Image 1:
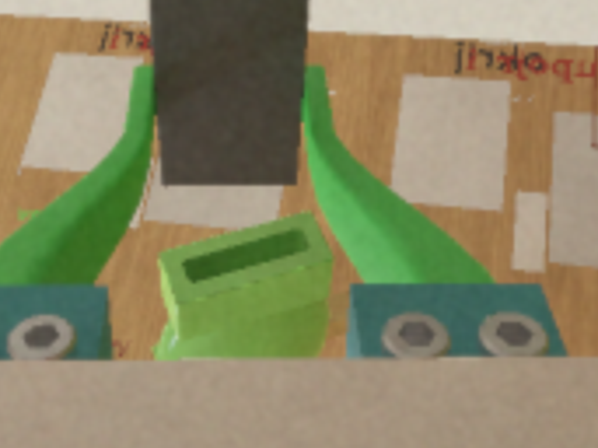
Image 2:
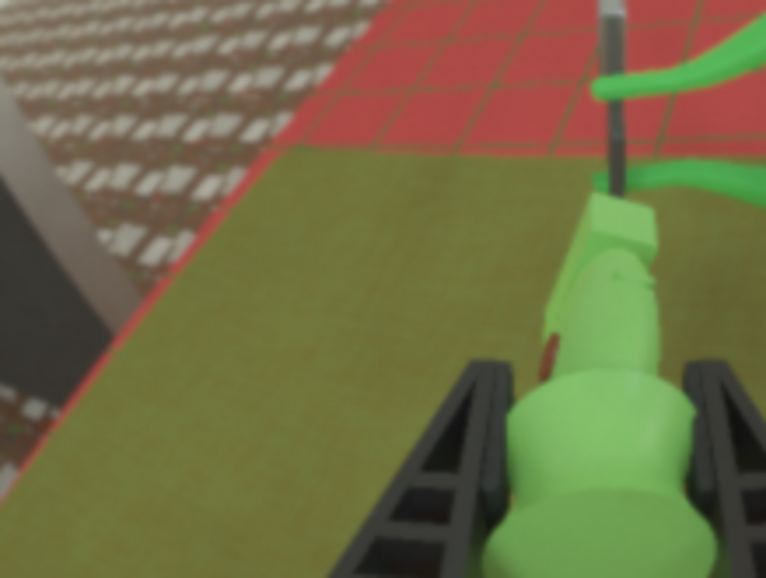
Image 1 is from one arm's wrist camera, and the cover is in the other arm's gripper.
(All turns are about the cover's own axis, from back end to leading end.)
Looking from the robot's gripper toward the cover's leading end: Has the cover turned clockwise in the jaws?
yes
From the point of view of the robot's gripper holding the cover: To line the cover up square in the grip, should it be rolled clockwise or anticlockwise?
anticlockwise
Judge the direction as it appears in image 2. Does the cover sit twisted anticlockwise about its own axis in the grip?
no
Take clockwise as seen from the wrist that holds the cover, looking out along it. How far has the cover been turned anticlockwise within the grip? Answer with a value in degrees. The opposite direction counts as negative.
-18
